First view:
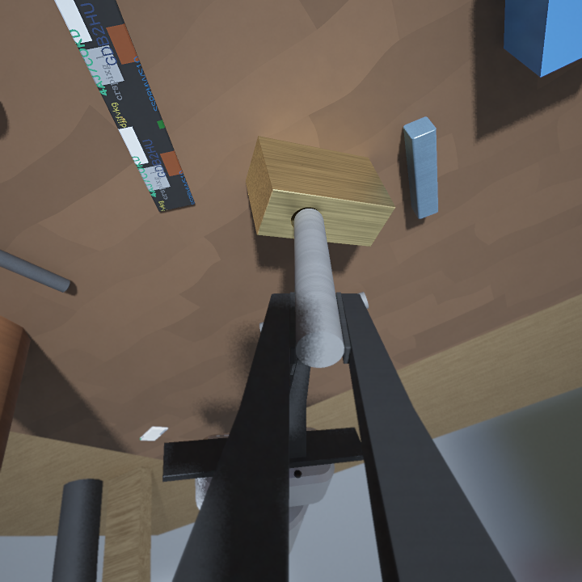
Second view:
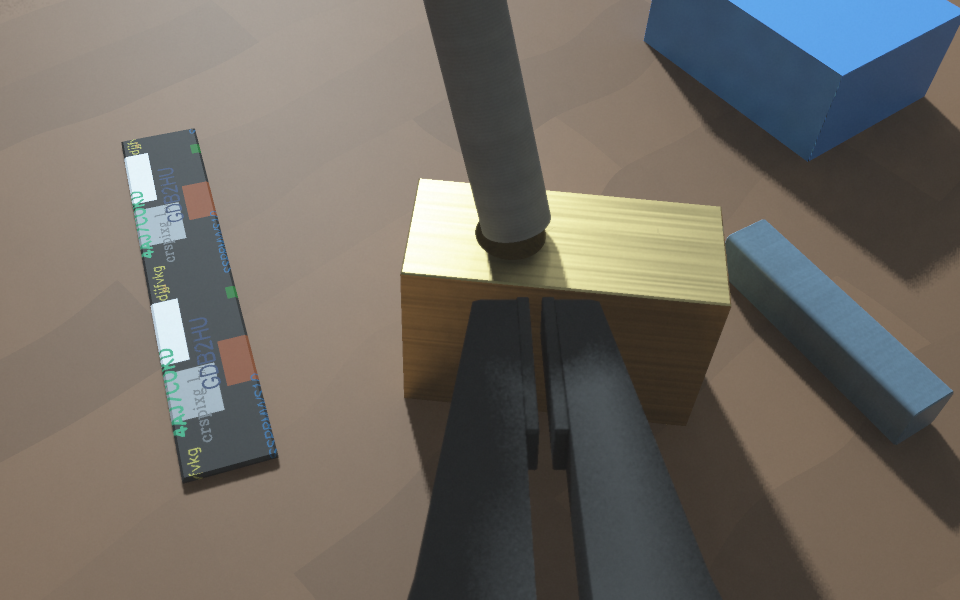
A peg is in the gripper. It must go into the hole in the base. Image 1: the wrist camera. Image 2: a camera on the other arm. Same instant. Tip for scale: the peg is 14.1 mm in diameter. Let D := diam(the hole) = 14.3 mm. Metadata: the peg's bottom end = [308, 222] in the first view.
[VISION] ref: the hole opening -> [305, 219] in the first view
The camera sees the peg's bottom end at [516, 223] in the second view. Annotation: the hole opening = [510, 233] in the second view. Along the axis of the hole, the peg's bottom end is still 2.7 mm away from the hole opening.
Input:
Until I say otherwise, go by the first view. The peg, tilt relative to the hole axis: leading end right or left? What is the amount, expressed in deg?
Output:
6° right
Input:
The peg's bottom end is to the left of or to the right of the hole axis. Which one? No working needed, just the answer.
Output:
Right
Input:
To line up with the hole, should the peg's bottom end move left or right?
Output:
Left
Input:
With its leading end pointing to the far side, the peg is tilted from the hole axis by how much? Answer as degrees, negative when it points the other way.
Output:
20
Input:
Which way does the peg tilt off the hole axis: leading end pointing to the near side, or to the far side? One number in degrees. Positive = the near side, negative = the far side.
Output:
-20
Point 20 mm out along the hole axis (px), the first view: [315, 249]
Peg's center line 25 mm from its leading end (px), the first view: [310, 247]
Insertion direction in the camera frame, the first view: [-0.20, -0.77, 0.60]
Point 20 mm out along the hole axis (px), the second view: [517, 158]
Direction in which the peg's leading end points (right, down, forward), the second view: [0.22, 0.80, 0.55]
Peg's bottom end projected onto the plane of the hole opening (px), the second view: [515, 232]
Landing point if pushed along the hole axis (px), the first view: [307, 218]
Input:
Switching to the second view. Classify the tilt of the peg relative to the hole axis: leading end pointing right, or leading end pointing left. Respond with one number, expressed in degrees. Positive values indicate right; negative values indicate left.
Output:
16
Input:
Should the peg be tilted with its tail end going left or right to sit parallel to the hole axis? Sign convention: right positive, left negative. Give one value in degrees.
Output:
16
